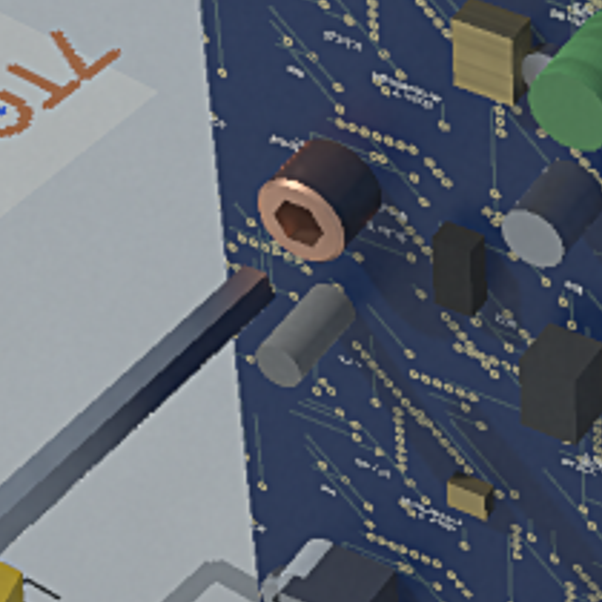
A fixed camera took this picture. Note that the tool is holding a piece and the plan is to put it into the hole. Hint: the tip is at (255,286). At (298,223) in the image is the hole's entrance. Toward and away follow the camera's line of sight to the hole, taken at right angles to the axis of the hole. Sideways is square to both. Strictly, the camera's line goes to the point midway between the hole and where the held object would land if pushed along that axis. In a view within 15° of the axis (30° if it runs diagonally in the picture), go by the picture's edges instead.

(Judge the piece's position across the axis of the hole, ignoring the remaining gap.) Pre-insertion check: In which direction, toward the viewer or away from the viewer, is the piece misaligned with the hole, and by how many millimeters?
Away from the viewer, 5 mm

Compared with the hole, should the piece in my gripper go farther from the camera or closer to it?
It should go closer to the camera.

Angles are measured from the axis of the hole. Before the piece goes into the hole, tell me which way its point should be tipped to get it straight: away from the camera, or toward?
Toward
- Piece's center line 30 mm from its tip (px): (62,462)
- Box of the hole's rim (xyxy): [274, 200, 322, 246]
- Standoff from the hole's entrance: 4 mm
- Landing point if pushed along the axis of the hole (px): (281,257)
